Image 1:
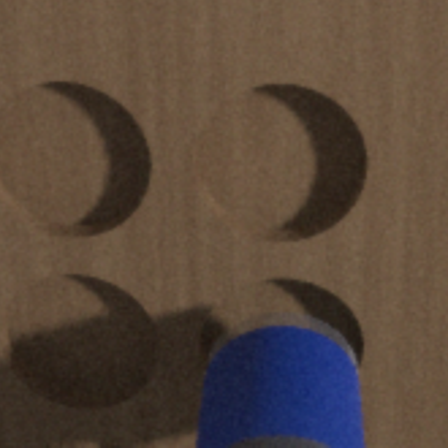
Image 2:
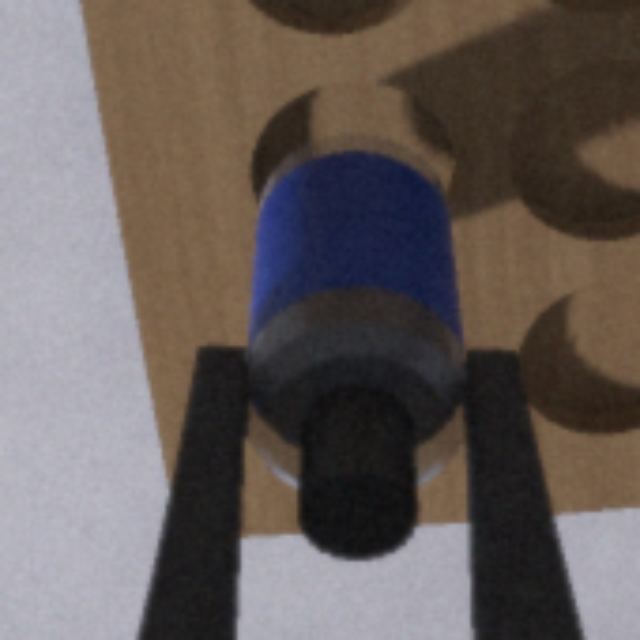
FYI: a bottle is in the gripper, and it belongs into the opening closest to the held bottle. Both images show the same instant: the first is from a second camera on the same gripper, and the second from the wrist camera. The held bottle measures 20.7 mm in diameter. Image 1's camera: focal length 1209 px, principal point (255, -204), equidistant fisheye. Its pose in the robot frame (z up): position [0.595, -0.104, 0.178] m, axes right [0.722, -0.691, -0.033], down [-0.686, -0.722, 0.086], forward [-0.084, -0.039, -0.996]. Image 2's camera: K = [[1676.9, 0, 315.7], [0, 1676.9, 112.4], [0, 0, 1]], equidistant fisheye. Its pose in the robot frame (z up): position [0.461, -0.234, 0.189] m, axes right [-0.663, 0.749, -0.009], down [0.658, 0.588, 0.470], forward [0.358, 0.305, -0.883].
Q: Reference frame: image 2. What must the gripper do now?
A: It's lined up and straight, so slide it straight in.
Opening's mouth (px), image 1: (281, 348)
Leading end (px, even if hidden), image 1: (282, 368)
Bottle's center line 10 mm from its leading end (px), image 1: (281, 407)
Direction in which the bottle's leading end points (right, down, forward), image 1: [0.03, -0.09, 1.00]
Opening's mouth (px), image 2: (354, 174)
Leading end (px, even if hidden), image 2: (354, 207)
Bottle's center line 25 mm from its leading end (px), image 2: (355, 340)
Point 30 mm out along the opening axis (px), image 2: (357, 329)
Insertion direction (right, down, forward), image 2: [0.01, -0.47, 0.88]
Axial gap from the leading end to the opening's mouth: 6.3 mm
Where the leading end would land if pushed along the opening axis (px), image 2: (353, 178)
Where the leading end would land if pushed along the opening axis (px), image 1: (282, 345)

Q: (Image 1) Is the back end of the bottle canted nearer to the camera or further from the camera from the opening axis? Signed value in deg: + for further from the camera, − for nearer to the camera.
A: 0
